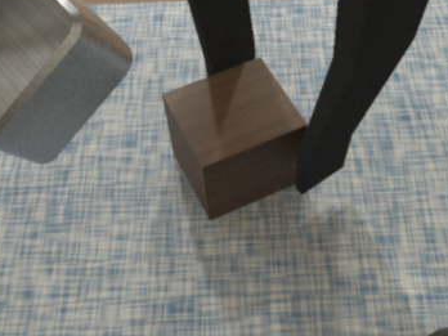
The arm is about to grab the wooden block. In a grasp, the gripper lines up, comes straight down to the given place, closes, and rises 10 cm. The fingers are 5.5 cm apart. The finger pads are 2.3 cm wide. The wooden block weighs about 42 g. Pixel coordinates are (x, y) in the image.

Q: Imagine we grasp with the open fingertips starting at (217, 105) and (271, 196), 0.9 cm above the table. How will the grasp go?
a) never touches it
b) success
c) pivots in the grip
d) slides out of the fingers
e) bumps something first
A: b
